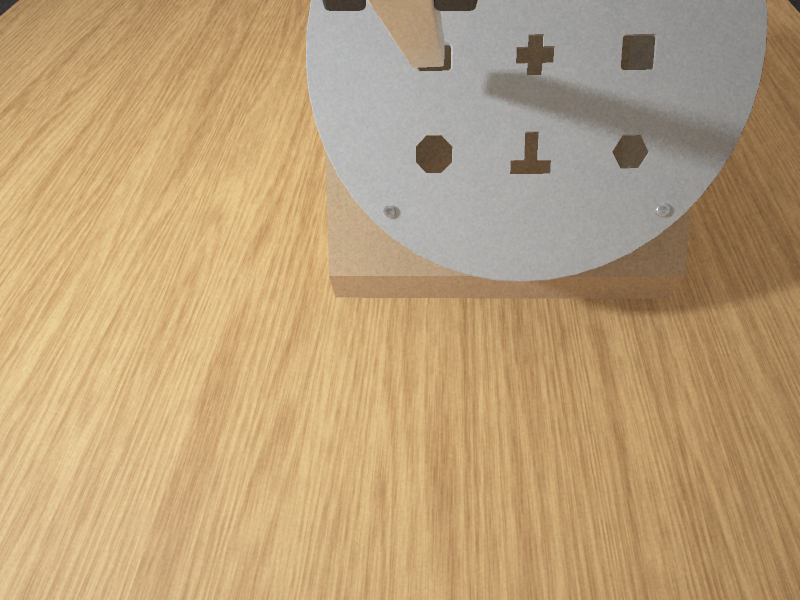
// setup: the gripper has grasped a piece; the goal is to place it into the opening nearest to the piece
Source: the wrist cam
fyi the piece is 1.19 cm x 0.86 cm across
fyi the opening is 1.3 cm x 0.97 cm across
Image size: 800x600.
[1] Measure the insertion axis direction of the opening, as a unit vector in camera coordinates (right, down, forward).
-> [0.06, -0.17, 0.98]

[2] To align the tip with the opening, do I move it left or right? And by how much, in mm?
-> right, 2.7 mm

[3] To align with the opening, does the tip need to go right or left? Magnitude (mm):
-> right, 2.7 mm

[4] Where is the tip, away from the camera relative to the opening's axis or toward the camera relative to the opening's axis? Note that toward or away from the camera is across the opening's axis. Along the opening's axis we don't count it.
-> toward

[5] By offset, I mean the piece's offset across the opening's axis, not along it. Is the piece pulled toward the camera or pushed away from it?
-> pulled

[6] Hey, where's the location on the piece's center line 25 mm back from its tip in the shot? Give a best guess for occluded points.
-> (422, 40)

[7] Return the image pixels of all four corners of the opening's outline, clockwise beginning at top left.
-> (418, 44), (451, 43), (451, 70), (418, 70)

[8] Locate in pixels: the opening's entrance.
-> (434, 57)

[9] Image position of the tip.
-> (427, 53)

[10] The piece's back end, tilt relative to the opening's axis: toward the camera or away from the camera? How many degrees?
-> toward, 10°

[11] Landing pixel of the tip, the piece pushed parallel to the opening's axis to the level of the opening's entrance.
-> (427, 71)

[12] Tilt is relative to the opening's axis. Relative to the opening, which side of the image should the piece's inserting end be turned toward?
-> Left

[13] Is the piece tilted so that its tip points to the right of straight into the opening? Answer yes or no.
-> yes

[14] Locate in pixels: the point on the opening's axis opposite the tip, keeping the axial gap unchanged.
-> (435, 37)

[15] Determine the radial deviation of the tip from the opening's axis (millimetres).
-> 6.1 mm
